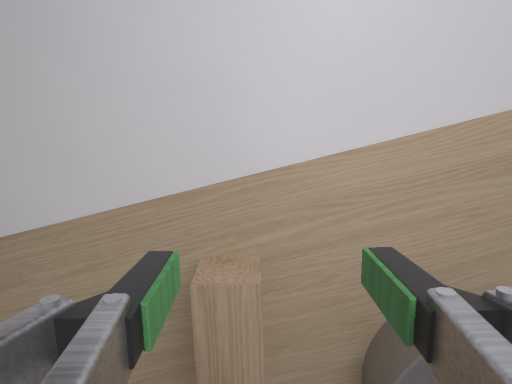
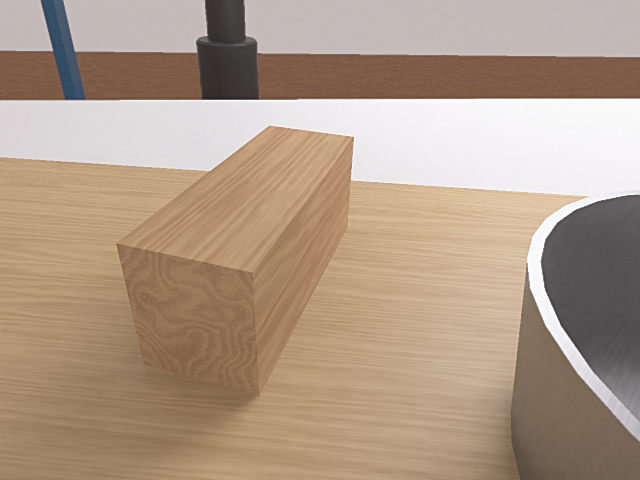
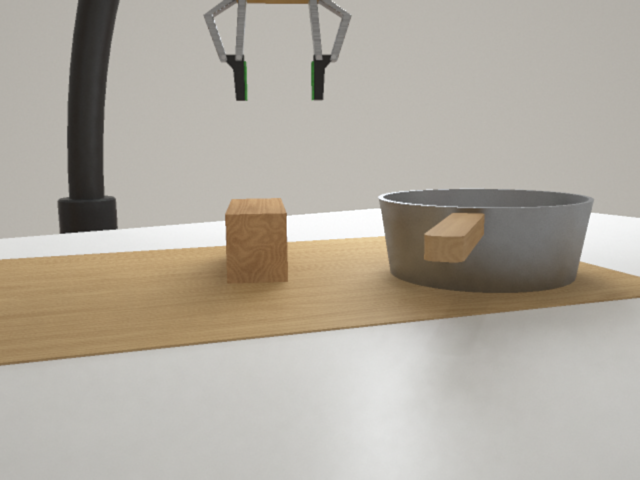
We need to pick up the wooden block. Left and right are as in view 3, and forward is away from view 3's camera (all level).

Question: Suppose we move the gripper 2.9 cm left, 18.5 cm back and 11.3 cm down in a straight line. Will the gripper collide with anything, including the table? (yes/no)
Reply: yes
